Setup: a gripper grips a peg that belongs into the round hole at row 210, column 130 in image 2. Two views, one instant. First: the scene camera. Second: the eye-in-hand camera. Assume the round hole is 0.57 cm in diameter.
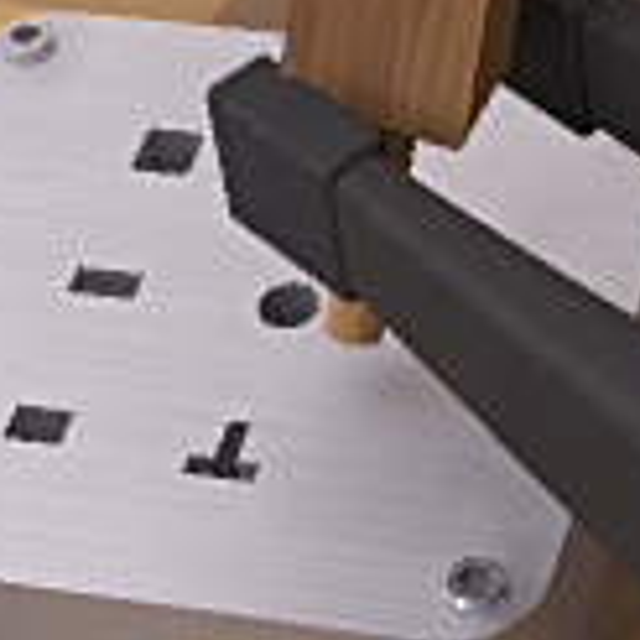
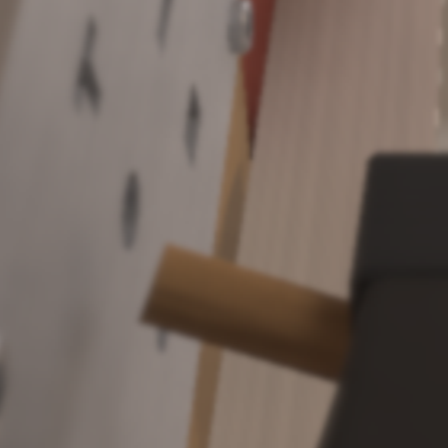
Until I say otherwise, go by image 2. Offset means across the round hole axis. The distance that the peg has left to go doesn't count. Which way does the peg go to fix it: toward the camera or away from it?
Away from the camera, 8 mm.
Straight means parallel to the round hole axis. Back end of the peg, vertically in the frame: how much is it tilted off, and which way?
17°, down
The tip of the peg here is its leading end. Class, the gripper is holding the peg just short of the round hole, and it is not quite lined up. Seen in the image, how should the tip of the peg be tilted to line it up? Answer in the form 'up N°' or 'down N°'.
down 17°
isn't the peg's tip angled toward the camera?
yes
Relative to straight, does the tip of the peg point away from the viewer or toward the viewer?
toward
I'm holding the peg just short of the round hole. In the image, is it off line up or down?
down
